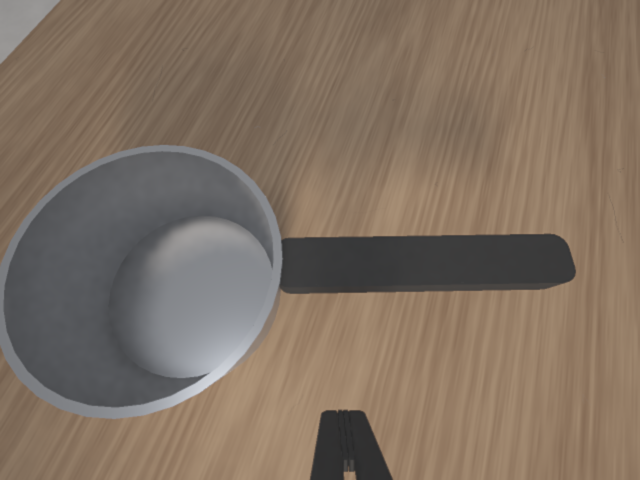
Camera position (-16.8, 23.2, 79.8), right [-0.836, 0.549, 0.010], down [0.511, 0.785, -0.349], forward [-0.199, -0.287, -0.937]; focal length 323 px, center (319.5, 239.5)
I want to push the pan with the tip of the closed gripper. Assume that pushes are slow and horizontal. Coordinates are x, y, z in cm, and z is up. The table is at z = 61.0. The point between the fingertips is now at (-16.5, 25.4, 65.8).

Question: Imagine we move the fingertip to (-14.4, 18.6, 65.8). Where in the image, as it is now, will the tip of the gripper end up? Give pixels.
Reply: (212, 298)

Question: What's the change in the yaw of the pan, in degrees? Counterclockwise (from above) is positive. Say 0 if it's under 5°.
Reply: 0

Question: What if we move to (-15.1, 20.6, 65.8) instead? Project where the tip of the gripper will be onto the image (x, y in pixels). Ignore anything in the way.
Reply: (250, 327)

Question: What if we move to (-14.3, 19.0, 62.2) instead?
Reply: (234, 317)
